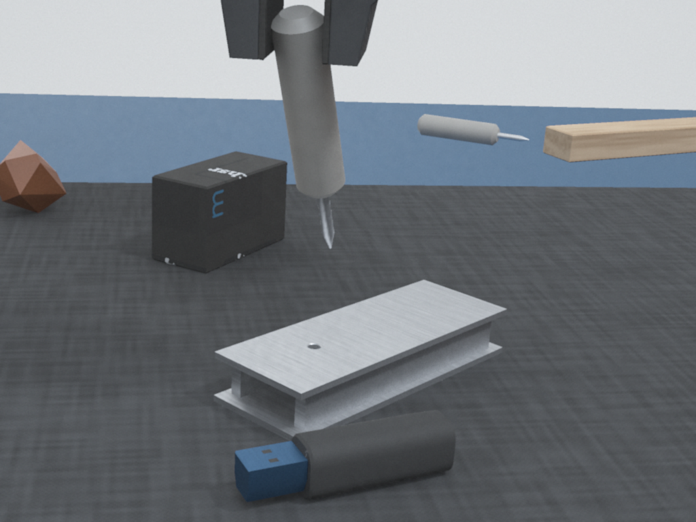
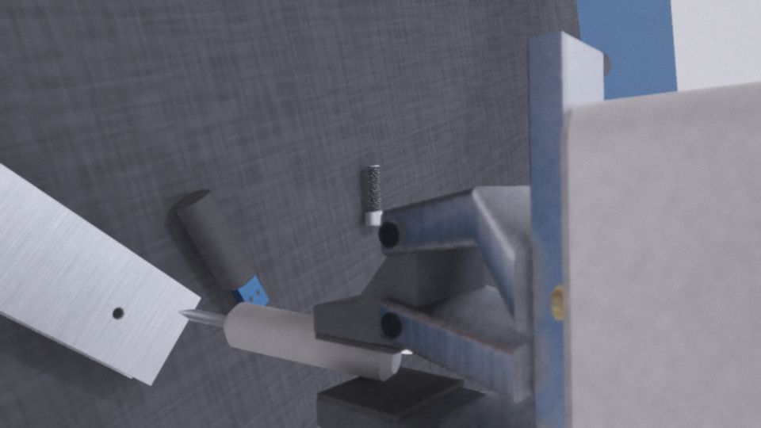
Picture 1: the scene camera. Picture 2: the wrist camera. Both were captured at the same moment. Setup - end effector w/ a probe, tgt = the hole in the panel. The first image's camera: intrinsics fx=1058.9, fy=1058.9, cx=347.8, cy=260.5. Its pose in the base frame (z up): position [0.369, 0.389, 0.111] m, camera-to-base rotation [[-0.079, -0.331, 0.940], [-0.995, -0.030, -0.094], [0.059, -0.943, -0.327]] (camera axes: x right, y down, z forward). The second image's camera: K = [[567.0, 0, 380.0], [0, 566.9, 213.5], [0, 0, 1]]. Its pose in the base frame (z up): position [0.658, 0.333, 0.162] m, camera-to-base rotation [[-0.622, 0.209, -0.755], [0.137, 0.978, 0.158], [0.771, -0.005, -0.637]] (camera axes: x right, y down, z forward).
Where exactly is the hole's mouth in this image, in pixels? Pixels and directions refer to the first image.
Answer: (314, 346)
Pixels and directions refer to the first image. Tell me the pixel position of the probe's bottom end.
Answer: (330, 247)
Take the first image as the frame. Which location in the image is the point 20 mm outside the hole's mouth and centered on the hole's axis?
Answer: (318, 264)
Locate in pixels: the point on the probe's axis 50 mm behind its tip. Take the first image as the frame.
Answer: (300, 40)
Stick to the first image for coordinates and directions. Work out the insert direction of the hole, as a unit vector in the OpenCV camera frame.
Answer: [-0.06, 0.94, 0.33]
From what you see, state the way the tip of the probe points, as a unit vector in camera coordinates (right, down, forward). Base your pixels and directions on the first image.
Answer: [0.10, 0.79, 0.61]
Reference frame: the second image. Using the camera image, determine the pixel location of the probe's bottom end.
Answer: (178, 311)
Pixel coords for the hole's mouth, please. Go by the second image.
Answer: (118, 313)
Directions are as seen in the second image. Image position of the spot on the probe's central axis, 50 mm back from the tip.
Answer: (371, 352)
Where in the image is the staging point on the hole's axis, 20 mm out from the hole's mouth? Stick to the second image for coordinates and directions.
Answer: (158, 322)
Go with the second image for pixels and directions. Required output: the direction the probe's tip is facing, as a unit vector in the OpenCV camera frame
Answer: [-0.93, -0.11, 0.34]
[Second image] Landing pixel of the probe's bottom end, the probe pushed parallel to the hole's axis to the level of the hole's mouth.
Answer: (127, 301)
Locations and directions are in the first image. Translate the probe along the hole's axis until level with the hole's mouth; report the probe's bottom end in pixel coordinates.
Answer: (324, 351)
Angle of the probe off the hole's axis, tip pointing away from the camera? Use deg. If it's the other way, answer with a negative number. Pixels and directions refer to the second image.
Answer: -21
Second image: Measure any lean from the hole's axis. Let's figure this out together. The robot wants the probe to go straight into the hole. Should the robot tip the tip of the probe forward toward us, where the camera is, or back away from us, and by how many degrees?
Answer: Back away from us, 21 degrees.
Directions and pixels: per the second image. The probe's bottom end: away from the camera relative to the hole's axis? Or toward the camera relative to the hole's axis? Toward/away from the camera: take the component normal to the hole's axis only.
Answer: Away
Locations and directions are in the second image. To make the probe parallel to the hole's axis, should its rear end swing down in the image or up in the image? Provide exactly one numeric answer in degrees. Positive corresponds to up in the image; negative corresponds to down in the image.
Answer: 0
